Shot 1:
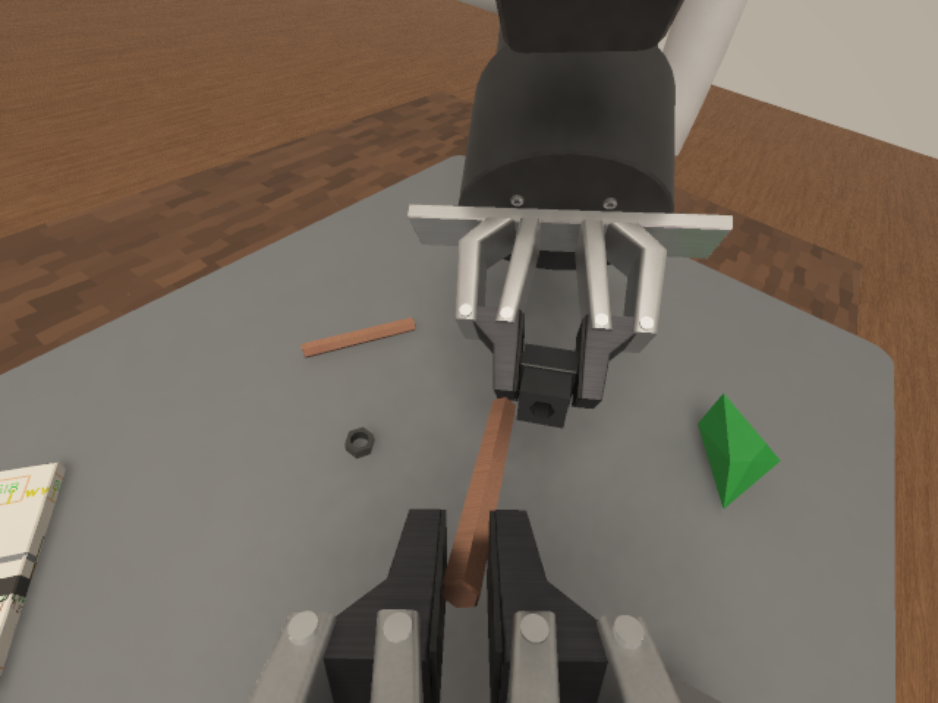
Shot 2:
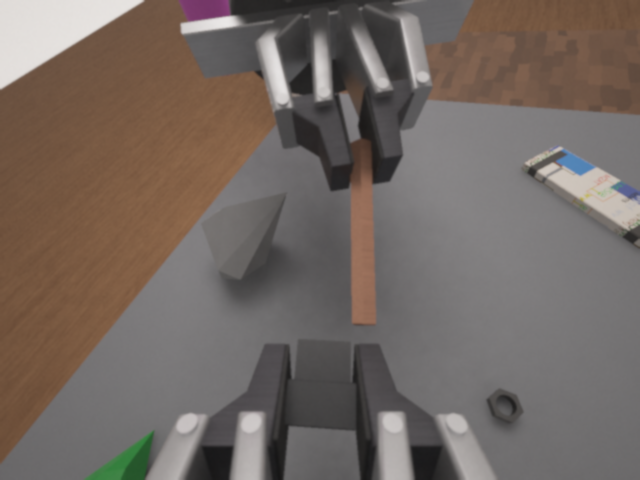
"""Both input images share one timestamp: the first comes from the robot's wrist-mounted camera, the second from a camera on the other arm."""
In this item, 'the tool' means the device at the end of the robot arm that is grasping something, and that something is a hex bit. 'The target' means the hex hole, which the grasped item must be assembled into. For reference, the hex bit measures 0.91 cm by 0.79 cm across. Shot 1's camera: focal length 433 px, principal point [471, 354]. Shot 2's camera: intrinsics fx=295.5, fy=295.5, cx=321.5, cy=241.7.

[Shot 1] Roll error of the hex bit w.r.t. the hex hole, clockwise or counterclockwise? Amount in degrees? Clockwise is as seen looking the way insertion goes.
24° counterclockwise
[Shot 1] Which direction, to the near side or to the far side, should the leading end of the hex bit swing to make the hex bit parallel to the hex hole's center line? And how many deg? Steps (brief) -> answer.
If it were straight, the hex bit would be seen about 49° from end-on
It's seen about 35° from end-on
Its tail end leans 49 - 35 = 14° to the near side, so its leading end points to the far side
=> 14° to the near side
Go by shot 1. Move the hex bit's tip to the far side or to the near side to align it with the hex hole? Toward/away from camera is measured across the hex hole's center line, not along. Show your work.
Shot 1: leading end at [503, 407], hex hole at [542, 410]
Shot 2: leading end at [364, 325], hex hole at [325, 344]
Let g be the gap along the axis, d the offset away from shot 1's camera, and s the offset to the right in shot 1
s ≈ -13.2 mm
In shot 1 it looks 1.2 mm out along the axis: 0.75 g + 0.66 d + 0.04 s = 1.2
In shot 2 it looks 7.0 mm out along the axis: 0.98 g - 0.17 d - 0.02 s = 7.0
Solving: g = 6.1 mm, d = -4.3 mm
=> far side
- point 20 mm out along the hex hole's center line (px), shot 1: [534, 456]
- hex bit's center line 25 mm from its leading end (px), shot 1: [492, 454]
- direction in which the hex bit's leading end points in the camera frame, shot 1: [0.19, -0.45, 0.87]
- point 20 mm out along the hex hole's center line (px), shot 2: [327, 289]
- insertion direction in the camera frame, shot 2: [-0.06, 0.87, -0.49]
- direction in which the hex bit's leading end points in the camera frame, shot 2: [-0.02, 0.97, -0.25]
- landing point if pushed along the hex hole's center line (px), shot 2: [364, 344]
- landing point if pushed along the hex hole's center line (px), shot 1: [506, 394]
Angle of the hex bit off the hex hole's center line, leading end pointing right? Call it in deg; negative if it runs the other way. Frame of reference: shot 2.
1
